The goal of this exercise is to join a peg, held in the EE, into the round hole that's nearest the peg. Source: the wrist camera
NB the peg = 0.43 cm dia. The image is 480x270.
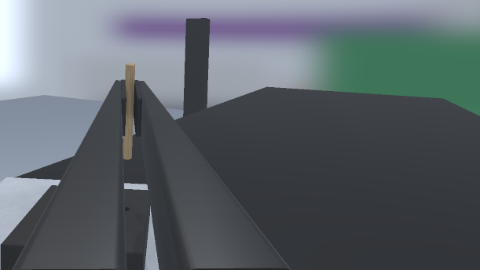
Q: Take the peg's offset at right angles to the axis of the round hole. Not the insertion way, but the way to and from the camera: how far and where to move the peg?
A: 4.2 mm closer to the camera

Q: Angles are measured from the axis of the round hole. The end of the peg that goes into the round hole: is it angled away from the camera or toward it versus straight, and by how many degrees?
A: Away from the camera, 11°
